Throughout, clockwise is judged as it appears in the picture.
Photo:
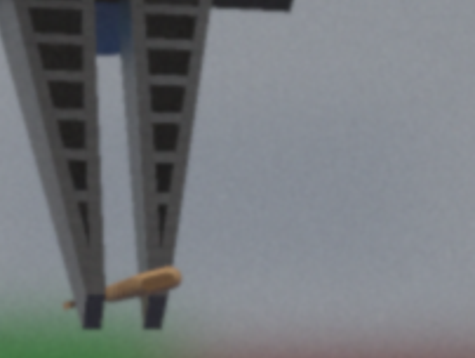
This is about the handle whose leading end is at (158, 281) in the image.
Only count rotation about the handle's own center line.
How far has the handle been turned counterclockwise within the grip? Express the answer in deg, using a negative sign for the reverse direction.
14
